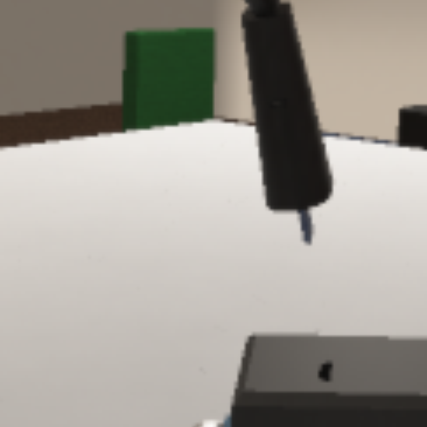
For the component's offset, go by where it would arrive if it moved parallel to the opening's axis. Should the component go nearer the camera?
Yes
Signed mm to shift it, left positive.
-2.4 mm
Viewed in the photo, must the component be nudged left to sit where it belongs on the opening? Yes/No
No
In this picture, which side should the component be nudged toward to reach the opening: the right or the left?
It should be nudged toward the right.
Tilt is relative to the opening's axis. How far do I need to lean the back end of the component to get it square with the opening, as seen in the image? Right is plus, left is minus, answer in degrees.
11°
